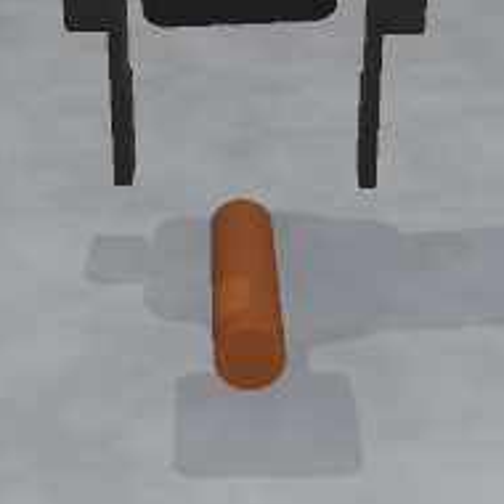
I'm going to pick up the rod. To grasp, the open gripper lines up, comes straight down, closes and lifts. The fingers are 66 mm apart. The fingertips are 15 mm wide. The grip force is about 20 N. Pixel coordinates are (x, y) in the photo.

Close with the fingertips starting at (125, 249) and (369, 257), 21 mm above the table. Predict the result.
The fingers miss it, and close on air.
